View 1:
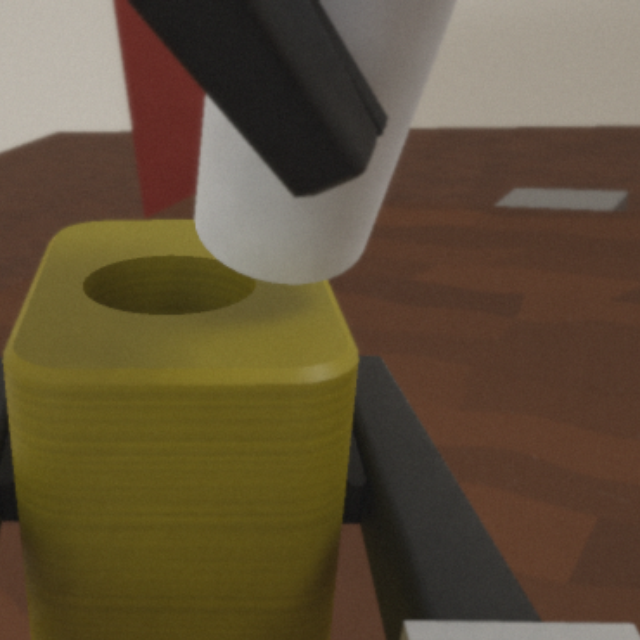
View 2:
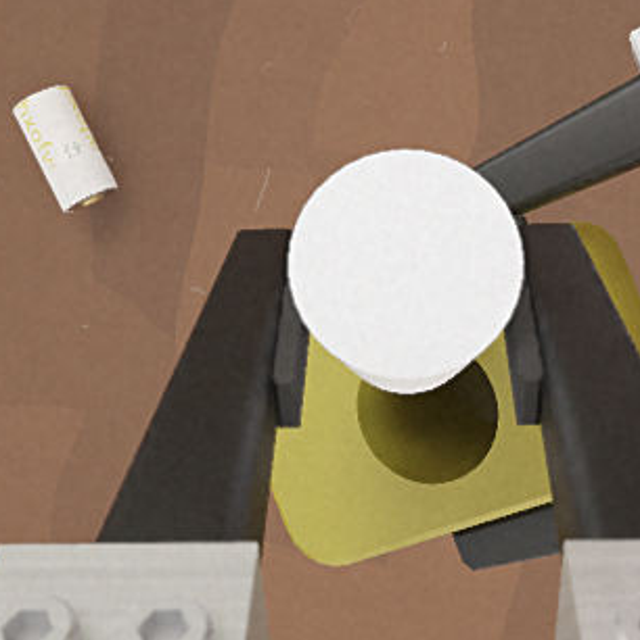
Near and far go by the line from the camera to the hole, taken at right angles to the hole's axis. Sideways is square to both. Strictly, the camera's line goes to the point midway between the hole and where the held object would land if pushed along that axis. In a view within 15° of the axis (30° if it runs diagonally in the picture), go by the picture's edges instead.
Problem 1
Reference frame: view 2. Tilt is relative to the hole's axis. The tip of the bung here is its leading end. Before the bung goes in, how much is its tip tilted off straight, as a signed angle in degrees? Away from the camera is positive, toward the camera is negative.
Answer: +24°

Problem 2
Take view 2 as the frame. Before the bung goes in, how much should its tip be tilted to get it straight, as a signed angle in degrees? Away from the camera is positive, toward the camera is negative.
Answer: -24°

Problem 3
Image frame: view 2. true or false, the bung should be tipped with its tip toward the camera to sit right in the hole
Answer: true

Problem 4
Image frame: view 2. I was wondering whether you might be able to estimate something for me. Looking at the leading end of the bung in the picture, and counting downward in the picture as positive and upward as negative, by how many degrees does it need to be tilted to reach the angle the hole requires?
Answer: -4°

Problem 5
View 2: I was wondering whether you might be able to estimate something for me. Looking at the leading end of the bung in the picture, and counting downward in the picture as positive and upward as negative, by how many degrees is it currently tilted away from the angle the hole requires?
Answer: +4°

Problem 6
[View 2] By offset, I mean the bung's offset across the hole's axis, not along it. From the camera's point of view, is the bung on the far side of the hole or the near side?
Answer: The near side

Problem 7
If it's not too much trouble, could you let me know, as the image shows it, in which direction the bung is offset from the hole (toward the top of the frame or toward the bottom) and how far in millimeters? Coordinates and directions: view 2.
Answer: Toward the top of the frame, 11.0 mm

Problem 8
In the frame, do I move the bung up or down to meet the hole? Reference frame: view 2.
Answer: down

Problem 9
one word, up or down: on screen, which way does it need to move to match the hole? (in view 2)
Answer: down
